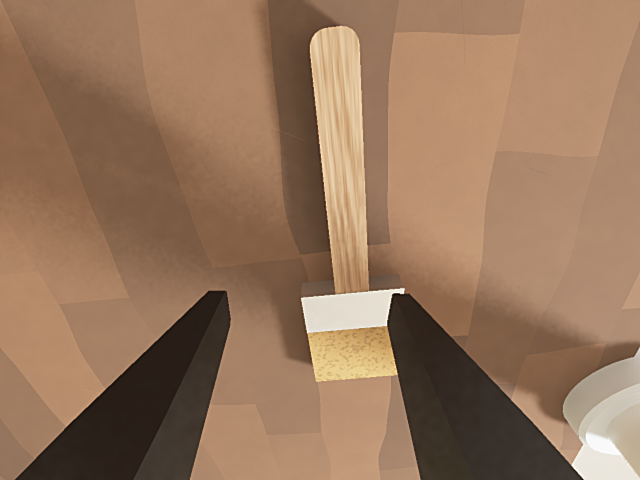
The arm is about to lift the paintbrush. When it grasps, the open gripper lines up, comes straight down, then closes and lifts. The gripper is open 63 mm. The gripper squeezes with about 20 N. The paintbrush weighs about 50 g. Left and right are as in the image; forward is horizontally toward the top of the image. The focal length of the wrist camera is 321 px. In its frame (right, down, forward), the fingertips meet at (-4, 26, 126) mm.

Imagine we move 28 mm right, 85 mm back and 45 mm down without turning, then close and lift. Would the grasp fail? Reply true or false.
false
